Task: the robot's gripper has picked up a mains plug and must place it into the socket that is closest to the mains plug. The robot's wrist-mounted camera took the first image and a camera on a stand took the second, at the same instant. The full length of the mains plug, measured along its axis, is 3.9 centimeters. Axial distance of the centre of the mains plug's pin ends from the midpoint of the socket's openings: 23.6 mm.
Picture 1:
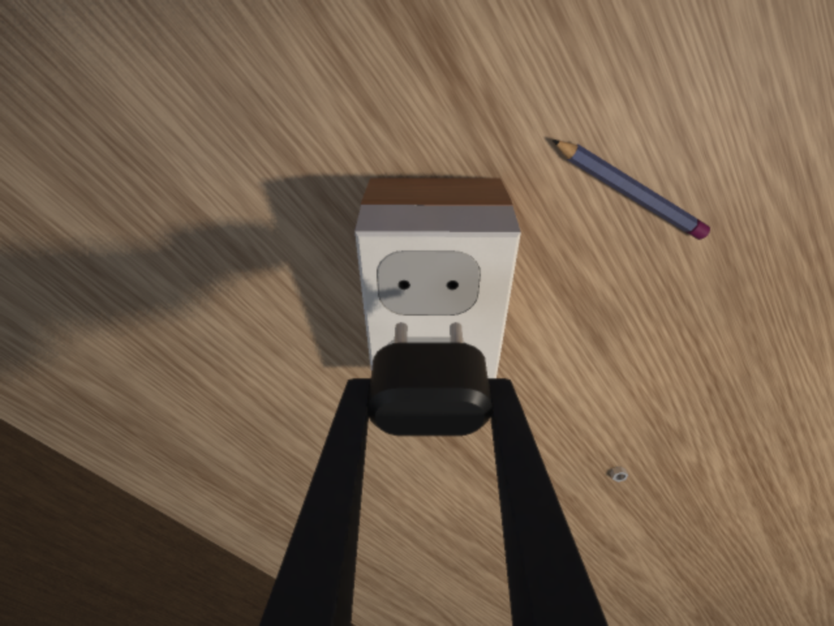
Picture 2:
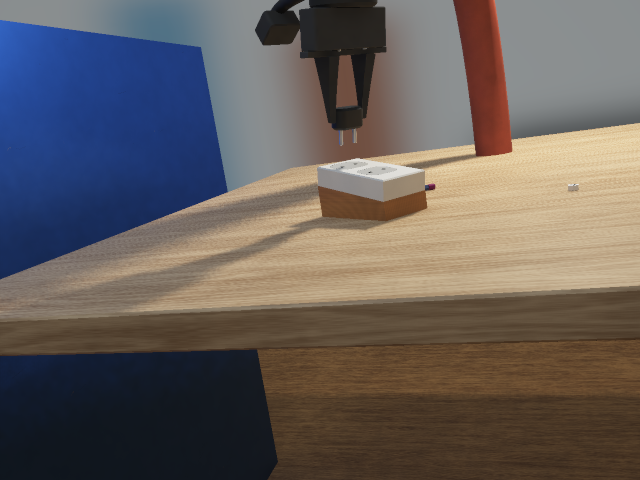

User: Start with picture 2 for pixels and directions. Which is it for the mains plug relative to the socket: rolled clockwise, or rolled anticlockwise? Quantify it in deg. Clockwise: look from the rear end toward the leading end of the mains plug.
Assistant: 0°
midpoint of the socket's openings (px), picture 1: (428, 285)
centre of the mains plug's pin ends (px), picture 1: (428, 325)
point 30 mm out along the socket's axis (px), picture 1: (428, 339)
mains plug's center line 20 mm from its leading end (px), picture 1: (429, 369)
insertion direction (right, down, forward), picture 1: [0.01, -0.66, 0.75]
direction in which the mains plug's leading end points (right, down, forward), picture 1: [0.00, -0.66, 0.75]
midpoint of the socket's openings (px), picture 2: (349, 165)
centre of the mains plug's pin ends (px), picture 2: (348, 143)
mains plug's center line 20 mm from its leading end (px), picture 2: (347, 125)
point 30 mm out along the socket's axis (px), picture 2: (347, 137)
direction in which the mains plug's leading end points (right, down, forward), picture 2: [0.05, 0.95, 0.32]
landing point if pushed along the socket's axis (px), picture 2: (348, 165)
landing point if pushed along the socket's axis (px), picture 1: (428, 284)
